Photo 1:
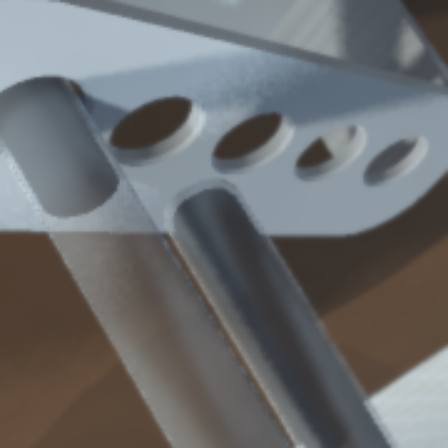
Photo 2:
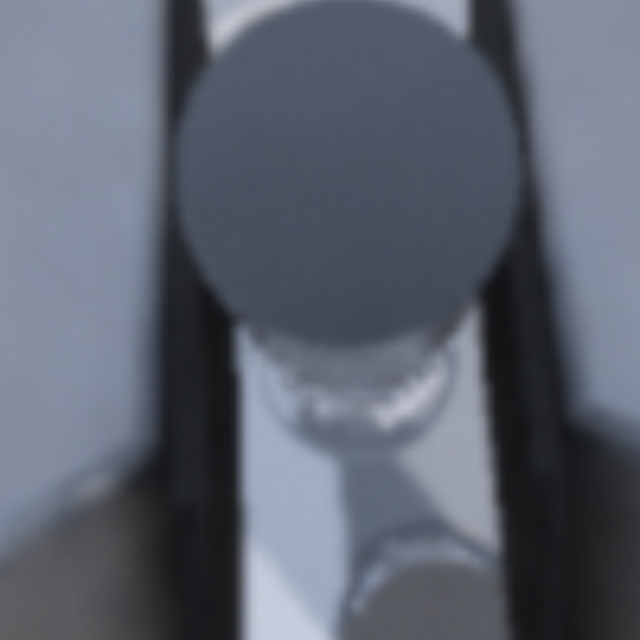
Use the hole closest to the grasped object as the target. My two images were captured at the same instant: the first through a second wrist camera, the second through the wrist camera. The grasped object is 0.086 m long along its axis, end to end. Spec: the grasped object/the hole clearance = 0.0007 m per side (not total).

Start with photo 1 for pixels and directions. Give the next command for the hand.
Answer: It's lined up and straight, so slide it straight in.
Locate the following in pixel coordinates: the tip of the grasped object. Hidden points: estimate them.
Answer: [198, 202]
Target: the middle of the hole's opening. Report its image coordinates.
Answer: [157, 132]
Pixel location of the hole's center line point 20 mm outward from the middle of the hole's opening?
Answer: [245, 275]
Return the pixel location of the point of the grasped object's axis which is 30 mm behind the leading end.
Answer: [336, 427]
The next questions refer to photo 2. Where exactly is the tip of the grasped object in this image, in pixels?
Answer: [359, 344]
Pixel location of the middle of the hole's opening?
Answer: [357, 354]
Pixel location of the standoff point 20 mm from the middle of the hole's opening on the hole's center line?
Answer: [352, 335]
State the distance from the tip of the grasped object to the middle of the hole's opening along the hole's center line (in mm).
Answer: 9.8 mm
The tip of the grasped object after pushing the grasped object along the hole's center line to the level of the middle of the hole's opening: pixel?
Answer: [361, 353]
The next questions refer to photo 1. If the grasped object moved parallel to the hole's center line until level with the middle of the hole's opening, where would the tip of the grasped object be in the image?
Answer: [156, 133]
